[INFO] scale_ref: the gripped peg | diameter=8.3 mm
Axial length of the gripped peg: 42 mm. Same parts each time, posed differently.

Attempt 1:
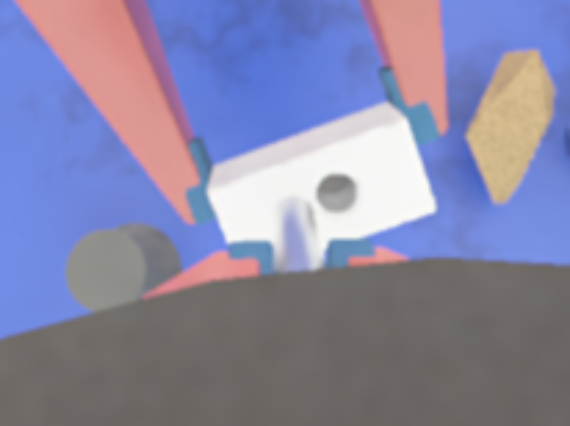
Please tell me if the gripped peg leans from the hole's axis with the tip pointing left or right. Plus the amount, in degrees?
0.0°
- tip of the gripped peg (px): (293, 216)
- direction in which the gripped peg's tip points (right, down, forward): [0.04, -0.22, 0.97]

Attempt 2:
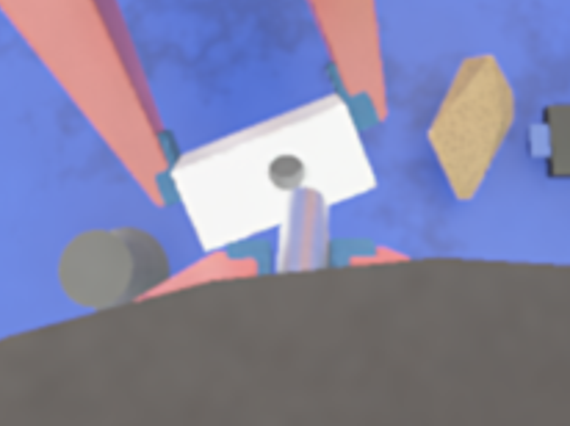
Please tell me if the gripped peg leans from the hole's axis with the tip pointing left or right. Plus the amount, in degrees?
3.4° right
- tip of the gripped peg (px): (305, 206)
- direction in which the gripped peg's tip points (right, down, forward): [0.10, -0.30, 0.95]

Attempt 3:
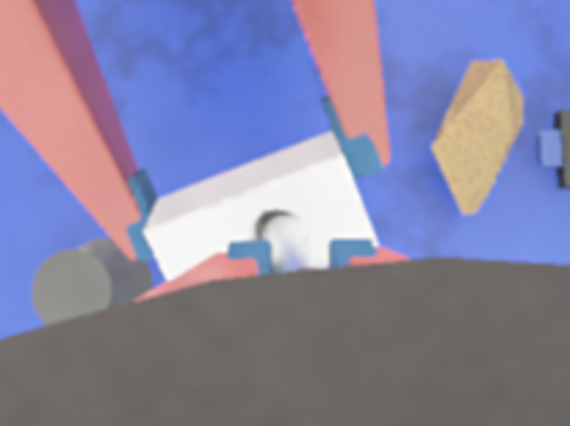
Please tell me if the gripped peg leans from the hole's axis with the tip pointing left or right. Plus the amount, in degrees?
3.4° left
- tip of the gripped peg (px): (284, 236)
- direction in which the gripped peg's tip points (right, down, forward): [-0.01, -0.07, 1.00]

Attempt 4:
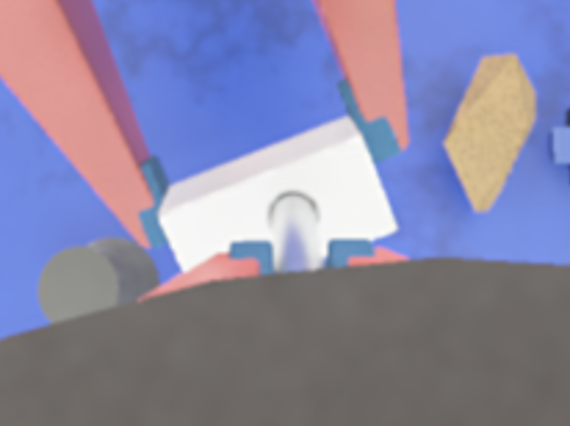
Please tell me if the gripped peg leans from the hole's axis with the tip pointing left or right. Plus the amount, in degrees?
0.0°
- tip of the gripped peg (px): (293, 216)
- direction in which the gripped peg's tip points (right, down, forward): [0.04, -0.22, 0.97]

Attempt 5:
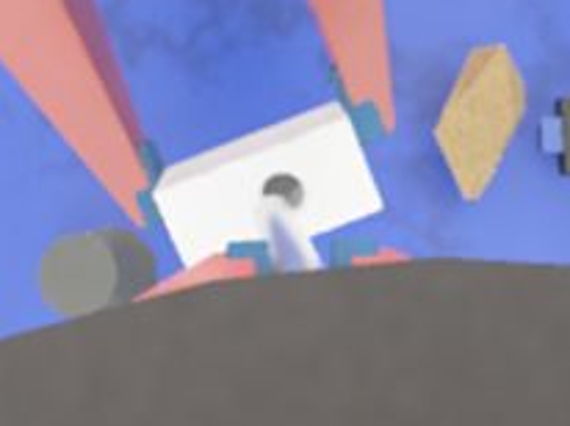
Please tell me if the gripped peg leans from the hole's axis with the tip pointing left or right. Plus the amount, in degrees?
6.7° left
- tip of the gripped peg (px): (272, 215)
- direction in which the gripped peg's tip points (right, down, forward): [-0.08, -0.23, 0.97]

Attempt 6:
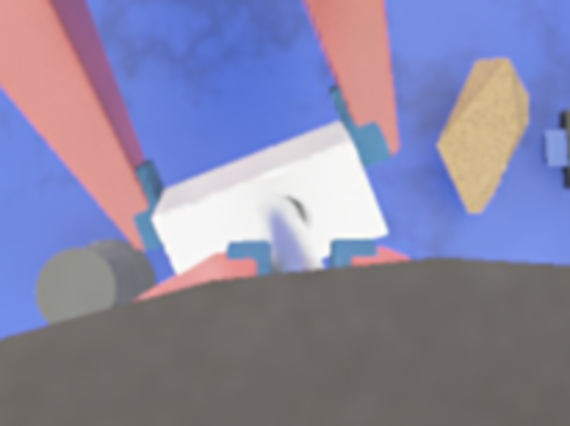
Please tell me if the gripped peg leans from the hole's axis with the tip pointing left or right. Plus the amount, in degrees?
5.5° left
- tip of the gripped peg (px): (276, 216)
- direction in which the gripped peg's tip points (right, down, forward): [-0.06, -0.22, 0.97]

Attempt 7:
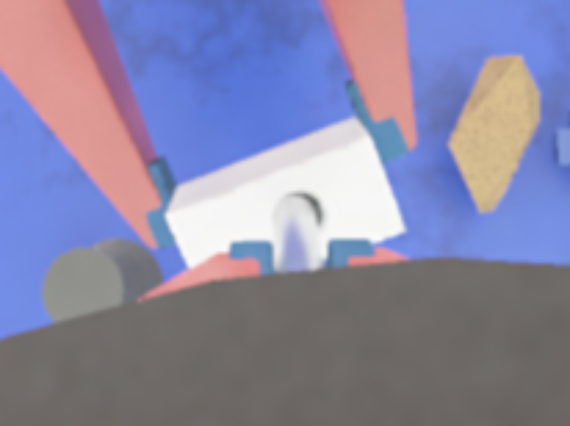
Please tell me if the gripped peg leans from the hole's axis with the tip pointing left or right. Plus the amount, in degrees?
0.0°
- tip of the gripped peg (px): (293, 216)
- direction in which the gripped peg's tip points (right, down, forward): [0.04, -0.22, 0.97]

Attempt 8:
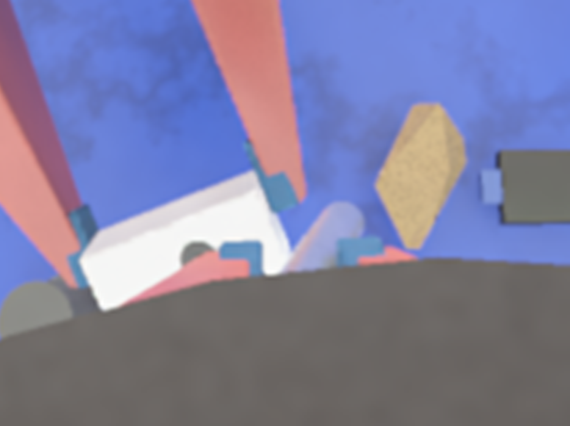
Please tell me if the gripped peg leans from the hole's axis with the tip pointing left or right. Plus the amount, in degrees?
16.2° right
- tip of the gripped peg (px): (342, 222)
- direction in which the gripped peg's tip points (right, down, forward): [0.32, -0.18, 0.93]
